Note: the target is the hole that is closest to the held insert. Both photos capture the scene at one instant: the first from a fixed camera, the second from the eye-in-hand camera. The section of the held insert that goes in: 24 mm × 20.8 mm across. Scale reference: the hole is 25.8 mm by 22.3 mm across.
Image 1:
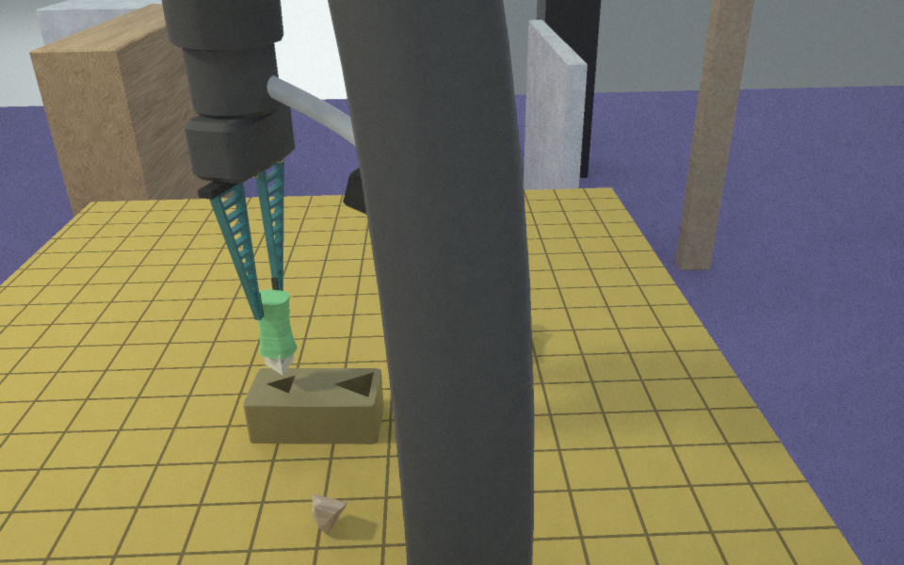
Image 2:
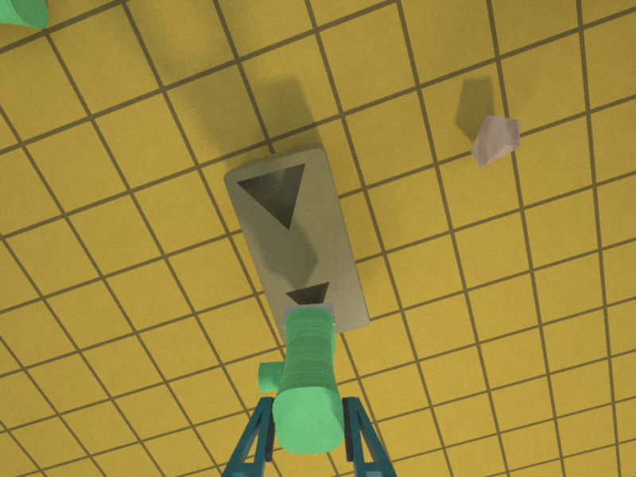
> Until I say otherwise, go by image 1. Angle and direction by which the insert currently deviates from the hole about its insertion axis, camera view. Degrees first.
11° clockwise
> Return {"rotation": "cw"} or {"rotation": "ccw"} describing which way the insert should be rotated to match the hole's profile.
{"rotation": "ccw"}
